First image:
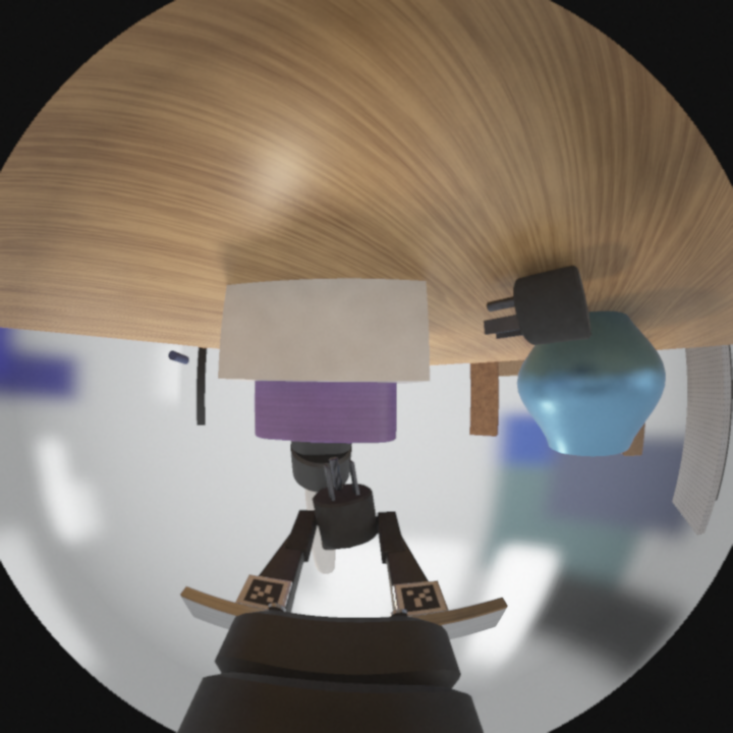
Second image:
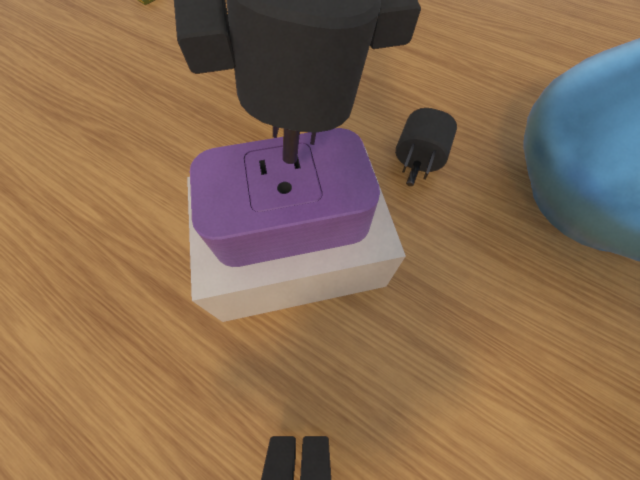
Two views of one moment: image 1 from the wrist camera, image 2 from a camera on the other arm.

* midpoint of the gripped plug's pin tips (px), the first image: [336, 460]
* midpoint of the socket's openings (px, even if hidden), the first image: [326, 434]
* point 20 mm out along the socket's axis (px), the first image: [326, 472]
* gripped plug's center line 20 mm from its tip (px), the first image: [342, 495]
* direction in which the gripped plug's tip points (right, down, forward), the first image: [-0.14, -0.99, 0.08]
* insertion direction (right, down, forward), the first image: [0.01, -1.00, 0.09]
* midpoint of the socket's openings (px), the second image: [281, 175]
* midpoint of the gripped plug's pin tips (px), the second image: [292, 146]
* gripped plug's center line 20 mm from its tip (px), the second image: [296, 93]
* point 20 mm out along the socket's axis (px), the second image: [274, 134]
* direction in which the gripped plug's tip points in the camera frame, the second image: [-0.14, 0.46, 0.87]
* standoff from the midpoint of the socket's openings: 13.5 mm
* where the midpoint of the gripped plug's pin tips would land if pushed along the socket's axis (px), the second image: [295, 172]
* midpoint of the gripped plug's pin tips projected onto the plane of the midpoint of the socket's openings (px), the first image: [336, 435]
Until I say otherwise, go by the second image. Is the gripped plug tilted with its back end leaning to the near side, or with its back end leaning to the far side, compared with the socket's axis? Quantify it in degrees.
1° to the far side
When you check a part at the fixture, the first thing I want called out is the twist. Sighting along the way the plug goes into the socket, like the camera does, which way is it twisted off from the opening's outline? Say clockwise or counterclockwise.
clockwise
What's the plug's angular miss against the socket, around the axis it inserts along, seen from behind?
19 degrees clockwise
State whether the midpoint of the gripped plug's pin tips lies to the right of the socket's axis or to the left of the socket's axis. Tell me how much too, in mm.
5.1 mm right
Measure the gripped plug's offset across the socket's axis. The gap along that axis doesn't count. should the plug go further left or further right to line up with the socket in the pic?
further left
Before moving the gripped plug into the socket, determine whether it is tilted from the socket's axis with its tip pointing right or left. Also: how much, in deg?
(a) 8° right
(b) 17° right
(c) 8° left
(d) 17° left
c
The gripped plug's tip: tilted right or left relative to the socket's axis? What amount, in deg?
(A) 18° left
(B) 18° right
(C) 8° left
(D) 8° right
C
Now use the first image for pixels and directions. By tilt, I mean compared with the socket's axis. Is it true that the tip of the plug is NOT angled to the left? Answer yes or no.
no
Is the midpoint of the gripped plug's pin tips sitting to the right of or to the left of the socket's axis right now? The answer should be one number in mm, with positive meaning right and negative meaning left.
5.0
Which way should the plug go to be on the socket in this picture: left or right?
left
